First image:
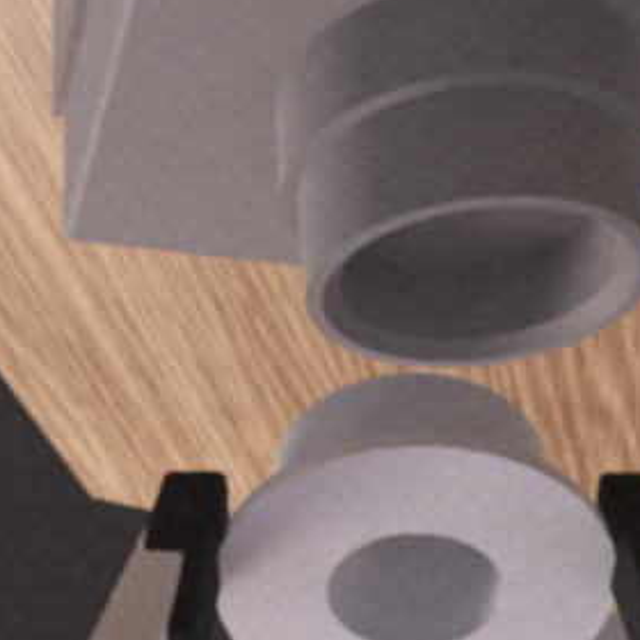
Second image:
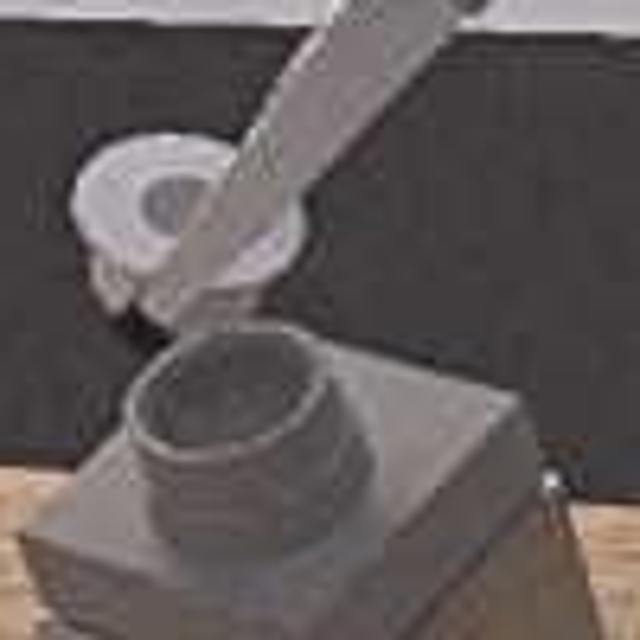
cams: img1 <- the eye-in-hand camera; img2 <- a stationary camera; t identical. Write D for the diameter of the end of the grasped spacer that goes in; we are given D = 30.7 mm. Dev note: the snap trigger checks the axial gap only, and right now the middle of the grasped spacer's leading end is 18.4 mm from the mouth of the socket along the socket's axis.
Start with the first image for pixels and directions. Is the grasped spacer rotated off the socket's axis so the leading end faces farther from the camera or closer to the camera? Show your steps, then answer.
If it were straight, the grasped spacer would be seen about 70° from end-on
It's seen about 44° from end-on
Its back end leans 70 - 44 = 26° closer to the camera, so its leading end points farther from the camera
Answer: farther
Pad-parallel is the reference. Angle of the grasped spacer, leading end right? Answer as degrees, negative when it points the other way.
0
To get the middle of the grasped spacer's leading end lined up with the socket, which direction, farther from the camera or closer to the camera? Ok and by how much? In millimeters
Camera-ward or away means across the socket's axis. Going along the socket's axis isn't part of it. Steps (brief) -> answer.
The first image: leading end at (410, 478), socket at (479, 292)
The second image: leading end at (175, 280), socket at (226, 389)
Let g be the gap along the axis, d the offset away from the first image's camera, and s the offset to the right in the first image
s ≈ -9.6 mm
In the first image it looks 19.4 mm out along the axis: 0.89 g + 0.46 d + 0.02 s = 19.4
In the second image it looks -2.2 mm across the axis (right is positive): -0.9 d - 0.44 s = -2.2
Solving: g = 18.3 mm, d = 7.1 mm
Answer: closer, 7.1 mm
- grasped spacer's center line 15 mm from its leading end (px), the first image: (414, 578)
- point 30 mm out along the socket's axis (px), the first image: (507, 550)
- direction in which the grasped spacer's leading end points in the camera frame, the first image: [0.01, -0.72, 0.69]
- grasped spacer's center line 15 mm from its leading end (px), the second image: (188, 218)
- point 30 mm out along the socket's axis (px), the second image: (180, 260)
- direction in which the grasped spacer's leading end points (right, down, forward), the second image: [-0.19, 0.77, 0.61]
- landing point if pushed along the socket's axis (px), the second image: (203, 358)
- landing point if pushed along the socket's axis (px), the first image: (397, 330)
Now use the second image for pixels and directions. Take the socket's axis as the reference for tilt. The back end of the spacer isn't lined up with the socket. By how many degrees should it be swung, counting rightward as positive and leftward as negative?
-23°
